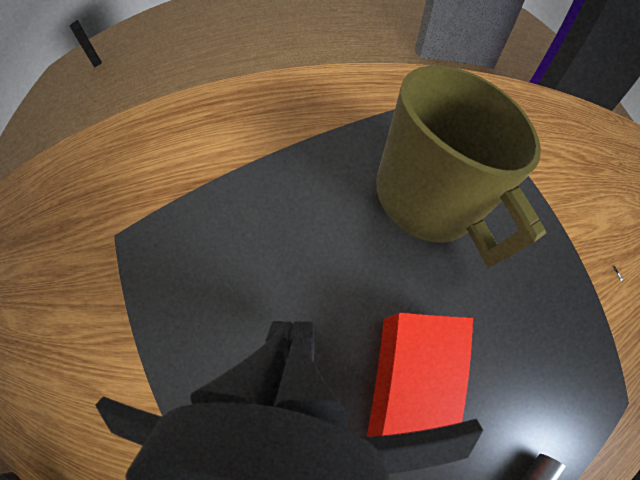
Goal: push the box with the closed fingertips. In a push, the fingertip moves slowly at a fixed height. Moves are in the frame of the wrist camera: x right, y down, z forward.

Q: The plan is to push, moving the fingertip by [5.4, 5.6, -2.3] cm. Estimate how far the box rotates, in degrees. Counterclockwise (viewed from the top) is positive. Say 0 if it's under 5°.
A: 31
